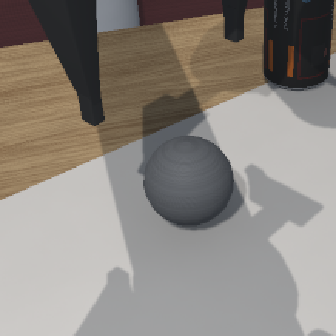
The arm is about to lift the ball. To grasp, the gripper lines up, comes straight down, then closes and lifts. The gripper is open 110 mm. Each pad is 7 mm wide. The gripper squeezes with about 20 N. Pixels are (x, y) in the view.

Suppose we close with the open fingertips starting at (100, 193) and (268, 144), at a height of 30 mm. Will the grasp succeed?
Yes
